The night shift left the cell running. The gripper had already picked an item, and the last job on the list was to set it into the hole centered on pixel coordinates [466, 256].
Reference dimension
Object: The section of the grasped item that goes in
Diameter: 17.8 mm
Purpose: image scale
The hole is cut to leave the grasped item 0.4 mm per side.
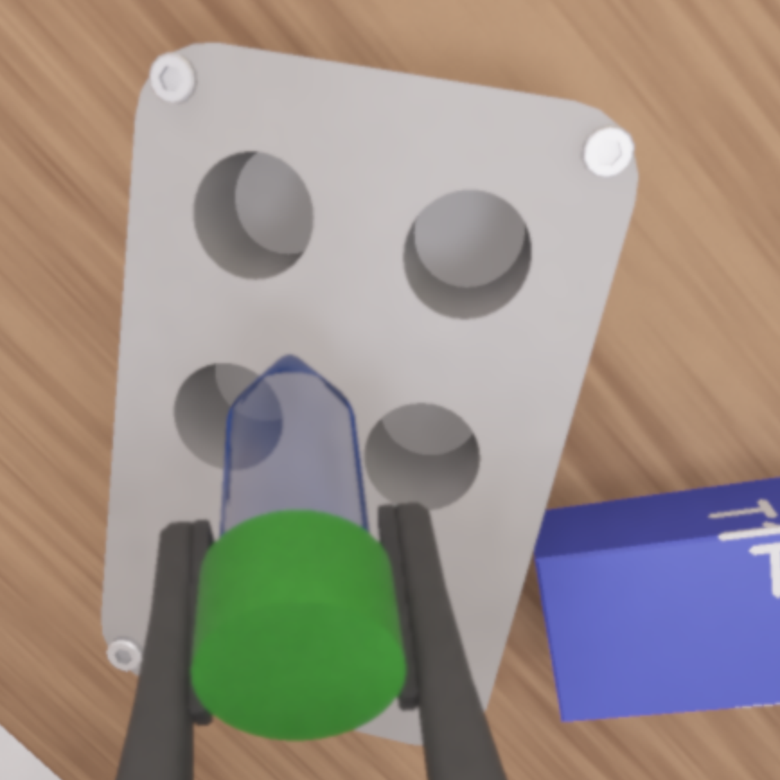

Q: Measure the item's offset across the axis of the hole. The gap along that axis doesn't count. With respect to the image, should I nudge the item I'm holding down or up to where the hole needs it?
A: up
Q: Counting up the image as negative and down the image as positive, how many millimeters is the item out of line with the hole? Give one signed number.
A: +16.0 mm
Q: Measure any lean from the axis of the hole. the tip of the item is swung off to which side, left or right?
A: left
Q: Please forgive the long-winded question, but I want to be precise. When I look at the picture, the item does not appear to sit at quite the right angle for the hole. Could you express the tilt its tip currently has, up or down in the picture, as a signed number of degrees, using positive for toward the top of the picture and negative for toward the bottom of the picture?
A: +15.7°
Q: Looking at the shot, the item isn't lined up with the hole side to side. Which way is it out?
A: Left
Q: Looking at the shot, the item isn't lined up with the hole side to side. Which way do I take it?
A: Right
